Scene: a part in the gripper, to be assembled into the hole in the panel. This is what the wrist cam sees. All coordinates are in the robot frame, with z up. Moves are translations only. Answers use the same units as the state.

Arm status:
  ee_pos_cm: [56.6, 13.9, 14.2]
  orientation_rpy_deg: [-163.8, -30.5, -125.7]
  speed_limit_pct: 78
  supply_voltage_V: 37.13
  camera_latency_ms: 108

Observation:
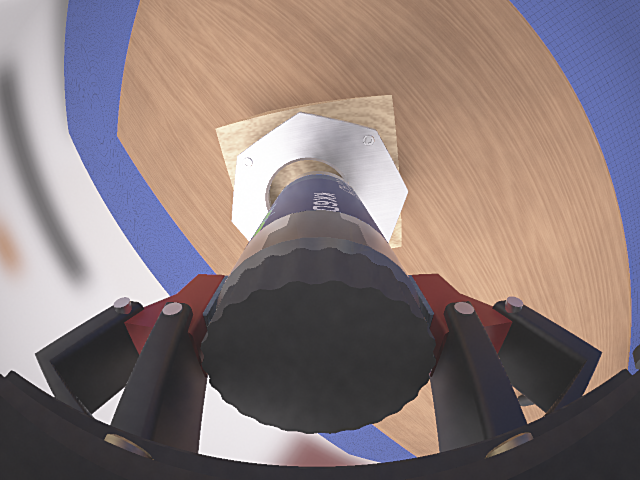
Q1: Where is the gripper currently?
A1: [56.6, 13.9, 14.2]
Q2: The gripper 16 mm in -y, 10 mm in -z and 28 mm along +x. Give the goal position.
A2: [59.4, 12.3, 13.2]
